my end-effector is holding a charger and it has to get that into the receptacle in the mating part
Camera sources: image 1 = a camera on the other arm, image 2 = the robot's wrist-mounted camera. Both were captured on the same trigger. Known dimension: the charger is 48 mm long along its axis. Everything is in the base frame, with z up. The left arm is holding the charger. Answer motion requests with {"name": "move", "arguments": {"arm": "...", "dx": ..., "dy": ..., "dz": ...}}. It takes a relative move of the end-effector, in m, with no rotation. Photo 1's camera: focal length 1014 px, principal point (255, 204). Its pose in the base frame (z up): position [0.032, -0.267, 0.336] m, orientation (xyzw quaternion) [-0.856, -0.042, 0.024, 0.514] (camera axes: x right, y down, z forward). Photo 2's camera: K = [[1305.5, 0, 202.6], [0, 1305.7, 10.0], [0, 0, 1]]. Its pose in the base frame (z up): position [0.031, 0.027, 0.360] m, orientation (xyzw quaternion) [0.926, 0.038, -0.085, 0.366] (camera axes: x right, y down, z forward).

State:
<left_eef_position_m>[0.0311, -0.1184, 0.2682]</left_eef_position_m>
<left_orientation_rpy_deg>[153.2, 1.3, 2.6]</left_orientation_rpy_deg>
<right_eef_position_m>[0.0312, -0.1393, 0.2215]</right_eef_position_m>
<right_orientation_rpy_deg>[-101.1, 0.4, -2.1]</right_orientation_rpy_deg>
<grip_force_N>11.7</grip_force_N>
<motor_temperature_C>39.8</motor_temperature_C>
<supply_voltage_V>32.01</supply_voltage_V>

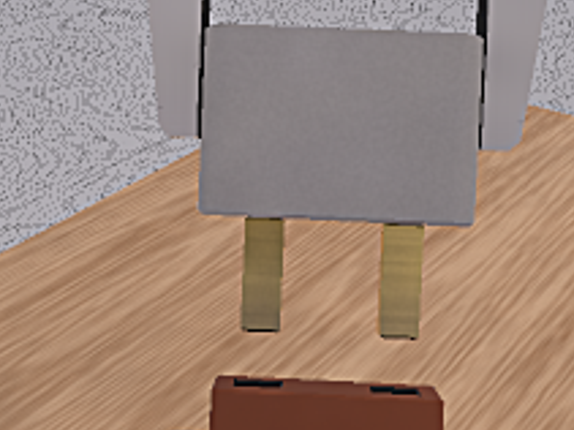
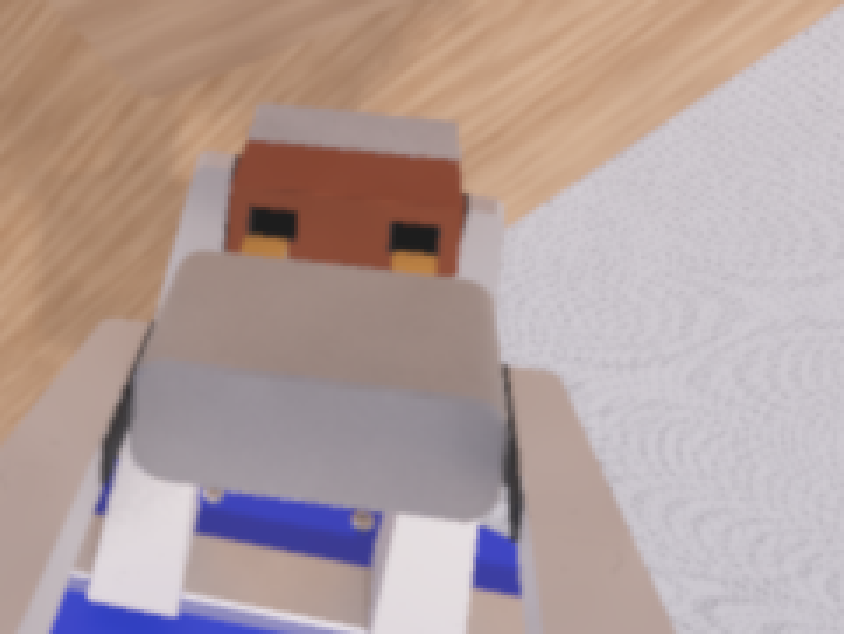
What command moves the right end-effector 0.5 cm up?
{"name": "move", "arguments": {"arm": "right", "dx": 0.0000, "dy": 0.0000, "dz": 0.0050}}
